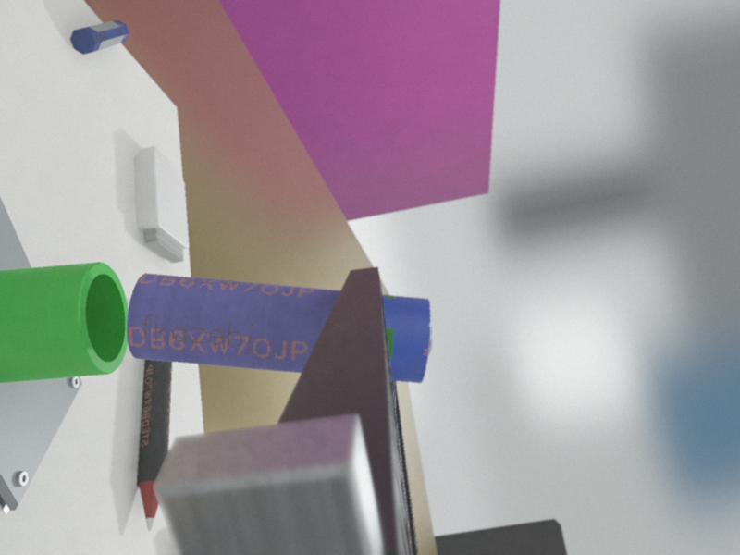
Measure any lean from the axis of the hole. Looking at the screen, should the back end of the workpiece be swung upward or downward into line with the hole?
upward

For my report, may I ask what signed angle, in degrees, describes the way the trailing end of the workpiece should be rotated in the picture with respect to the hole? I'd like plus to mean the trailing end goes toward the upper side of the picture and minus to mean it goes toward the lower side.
+9.9°

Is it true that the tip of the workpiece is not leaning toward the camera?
No

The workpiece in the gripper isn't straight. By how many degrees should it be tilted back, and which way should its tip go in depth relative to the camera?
3.7°, tip away from the camera
